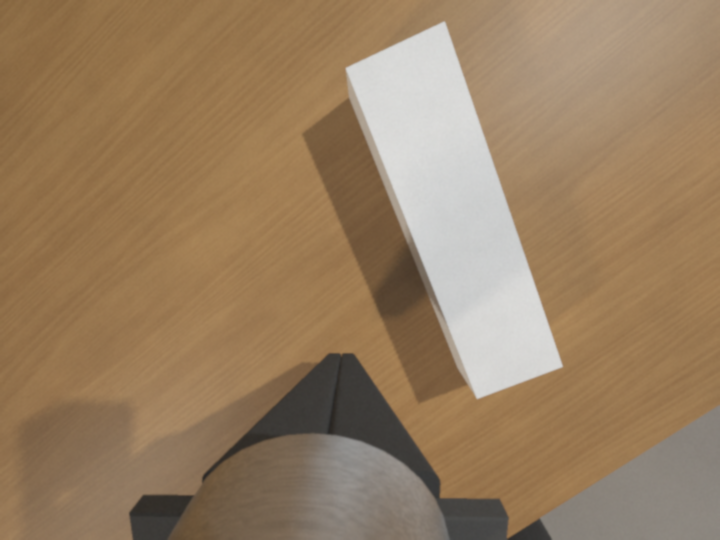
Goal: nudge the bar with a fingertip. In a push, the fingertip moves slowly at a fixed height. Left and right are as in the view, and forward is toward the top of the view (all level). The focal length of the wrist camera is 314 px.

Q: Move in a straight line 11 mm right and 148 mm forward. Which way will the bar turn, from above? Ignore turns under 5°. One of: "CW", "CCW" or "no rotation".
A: CW
